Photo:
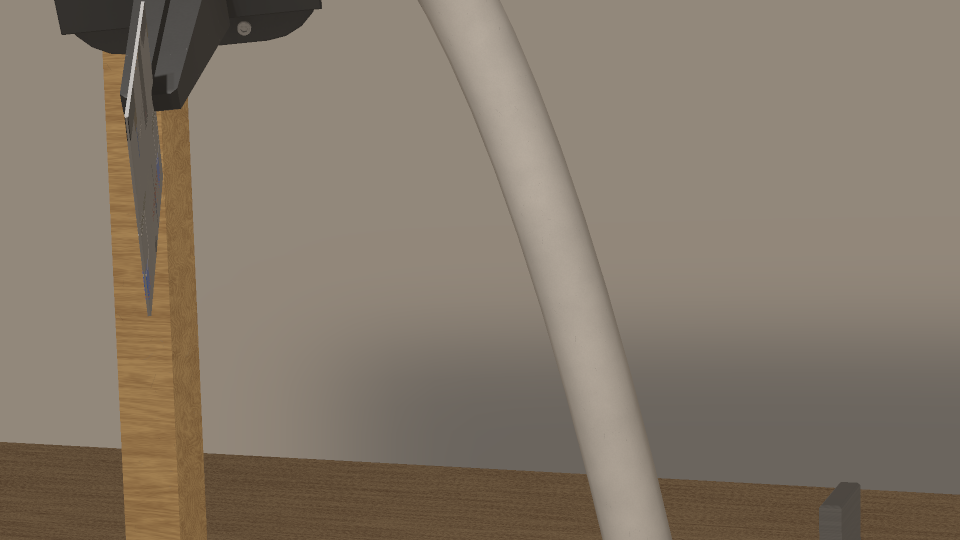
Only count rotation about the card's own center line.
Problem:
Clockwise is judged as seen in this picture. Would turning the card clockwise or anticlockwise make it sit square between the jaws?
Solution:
Anticlockwise

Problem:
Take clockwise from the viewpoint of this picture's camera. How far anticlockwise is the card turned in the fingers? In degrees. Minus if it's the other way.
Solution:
-4

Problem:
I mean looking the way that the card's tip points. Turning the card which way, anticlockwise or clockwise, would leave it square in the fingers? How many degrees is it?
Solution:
4° clockwise
